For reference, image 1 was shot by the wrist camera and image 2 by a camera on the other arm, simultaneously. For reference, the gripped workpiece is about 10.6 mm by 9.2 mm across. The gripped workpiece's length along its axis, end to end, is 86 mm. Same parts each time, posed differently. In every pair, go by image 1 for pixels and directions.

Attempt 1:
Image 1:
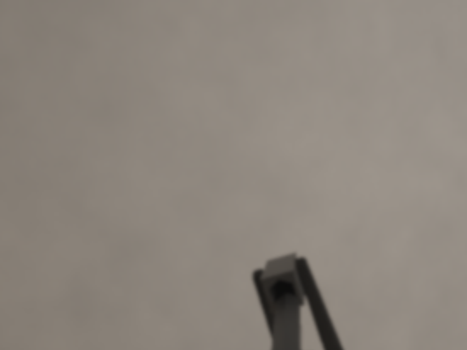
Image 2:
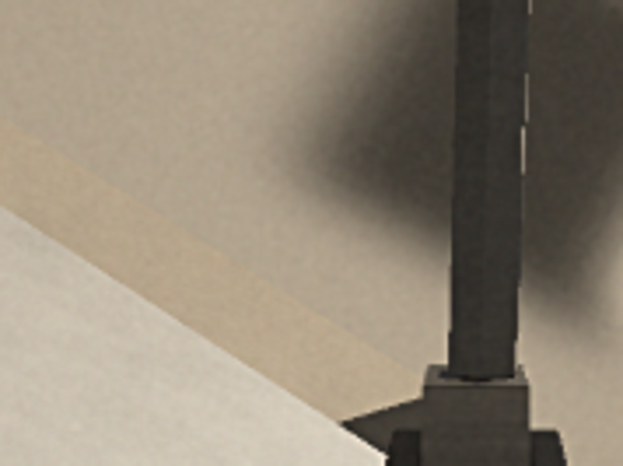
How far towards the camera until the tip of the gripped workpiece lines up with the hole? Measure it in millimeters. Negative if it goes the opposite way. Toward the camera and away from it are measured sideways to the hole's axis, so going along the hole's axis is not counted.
4
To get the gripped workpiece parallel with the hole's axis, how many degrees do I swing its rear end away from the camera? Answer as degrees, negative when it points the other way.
1
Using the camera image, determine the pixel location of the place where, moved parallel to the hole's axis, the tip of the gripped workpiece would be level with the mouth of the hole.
[288, 303]

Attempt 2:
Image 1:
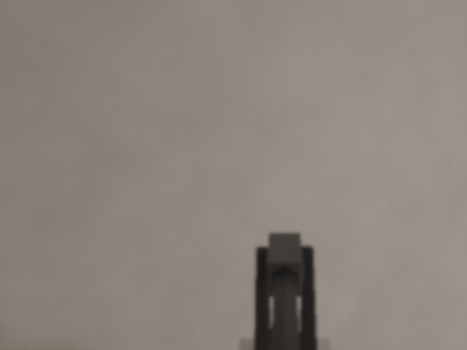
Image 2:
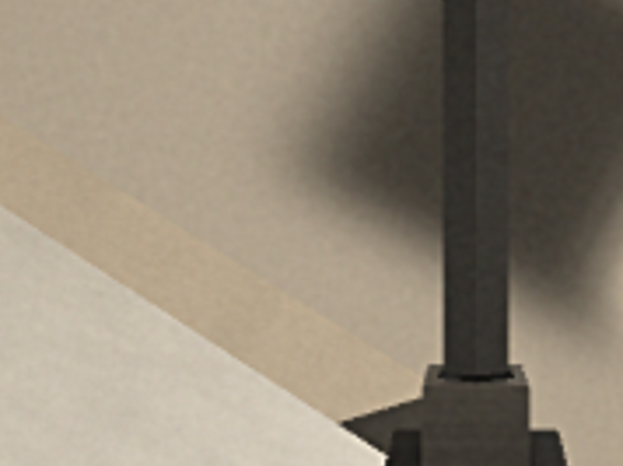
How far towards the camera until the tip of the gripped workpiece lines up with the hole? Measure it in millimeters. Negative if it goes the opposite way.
0
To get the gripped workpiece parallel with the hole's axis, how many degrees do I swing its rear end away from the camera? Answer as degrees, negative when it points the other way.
0
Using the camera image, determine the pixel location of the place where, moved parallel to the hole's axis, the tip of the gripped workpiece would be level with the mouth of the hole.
[285, 280]
